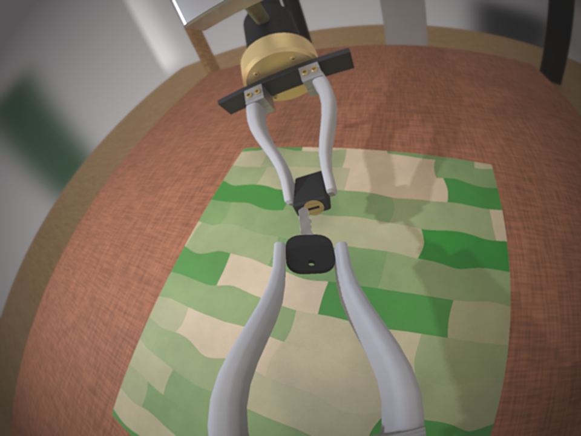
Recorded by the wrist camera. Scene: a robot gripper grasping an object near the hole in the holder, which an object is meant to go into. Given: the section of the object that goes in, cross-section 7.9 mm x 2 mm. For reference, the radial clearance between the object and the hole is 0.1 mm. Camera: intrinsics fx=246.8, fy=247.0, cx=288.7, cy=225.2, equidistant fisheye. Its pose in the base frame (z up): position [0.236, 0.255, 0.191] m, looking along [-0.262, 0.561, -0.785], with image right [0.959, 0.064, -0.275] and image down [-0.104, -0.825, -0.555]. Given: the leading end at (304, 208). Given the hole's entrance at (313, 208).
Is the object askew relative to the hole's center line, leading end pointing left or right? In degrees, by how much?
6.1° left
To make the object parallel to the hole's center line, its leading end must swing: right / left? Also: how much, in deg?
6.1° right
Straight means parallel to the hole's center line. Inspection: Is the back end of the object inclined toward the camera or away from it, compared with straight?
The back end is inclined 4.8° toward the camera.
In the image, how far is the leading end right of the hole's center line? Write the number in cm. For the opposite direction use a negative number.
-0.7
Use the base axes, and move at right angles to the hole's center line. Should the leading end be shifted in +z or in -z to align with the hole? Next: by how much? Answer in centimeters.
0.5 cm -z
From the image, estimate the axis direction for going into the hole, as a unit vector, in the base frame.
[-0.04, 0.99, -0.16]
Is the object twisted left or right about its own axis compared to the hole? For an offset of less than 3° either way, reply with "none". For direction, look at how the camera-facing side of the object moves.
right
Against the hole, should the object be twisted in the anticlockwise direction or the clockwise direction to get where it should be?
anticlockwise
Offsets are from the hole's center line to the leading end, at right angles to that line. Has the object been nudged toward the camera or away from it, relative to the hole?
Toward it
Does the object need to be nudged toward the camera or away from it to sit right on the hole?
Away from it
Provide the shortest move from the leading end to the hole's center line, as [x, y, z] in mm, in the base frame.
[5.6, -0.5, -4.6]
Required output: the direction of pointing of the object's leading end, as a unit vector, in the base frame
[-0.16, 0.96, -0.21]
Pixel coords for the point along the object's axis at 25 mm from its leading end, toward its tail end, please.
(307, 234)
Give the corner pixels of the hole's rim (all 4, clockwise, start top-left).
(307, 208), (319, 205), (320, 207), (308, 210)
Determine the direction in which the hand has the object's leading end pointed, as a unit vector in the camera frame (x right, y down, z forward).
[-0.04, -0.66, 0.75]
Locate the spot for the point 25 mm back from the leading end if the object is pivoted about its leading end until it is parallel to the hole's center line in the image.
(303, 237)
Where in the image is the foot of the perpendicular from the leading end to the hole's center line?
(313, 212)
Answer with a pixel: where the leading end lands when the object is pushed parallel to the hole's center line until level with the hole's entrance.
(304, 204)
